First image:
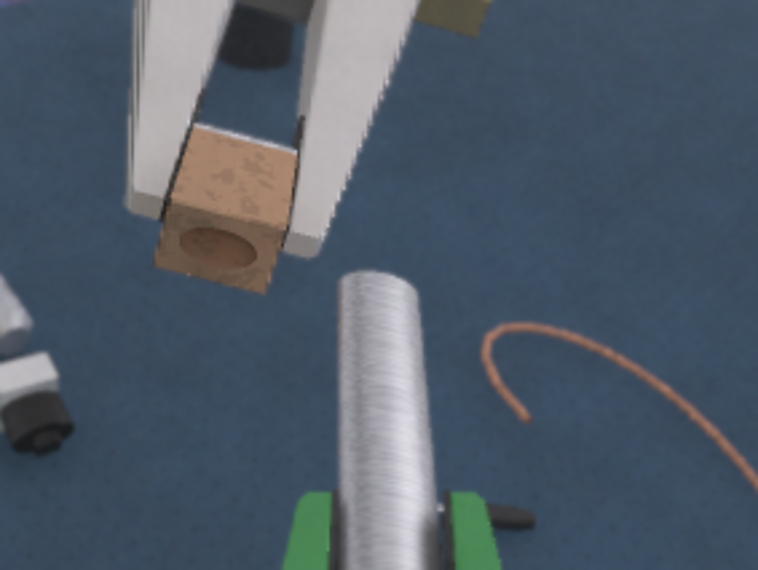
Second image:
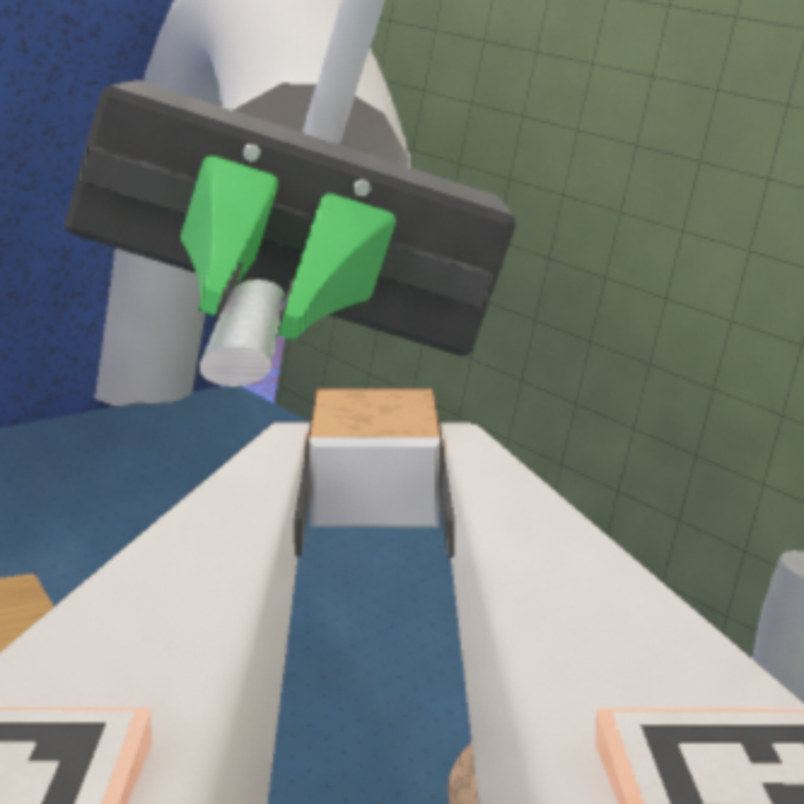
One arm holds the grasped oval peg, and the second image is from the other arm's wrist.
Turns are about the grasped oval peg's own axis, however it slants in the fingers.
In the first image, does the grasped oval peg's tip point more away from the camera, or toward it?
Away
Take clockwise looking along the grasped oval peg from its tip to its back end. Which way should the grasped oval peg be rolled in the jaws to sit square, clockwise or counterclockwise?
Clockwise
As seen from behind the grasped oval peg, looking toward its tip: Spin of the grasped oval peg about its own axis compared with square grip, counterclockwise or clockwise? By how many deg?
Clockwise, 20°
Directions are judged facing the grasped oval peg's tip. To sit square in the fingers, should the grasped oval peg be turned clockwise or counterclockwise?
Clockwise
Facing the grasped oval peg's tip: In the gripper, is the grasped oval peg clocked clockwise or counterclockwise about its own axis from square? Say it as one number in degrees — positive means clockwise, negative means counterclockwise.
-20
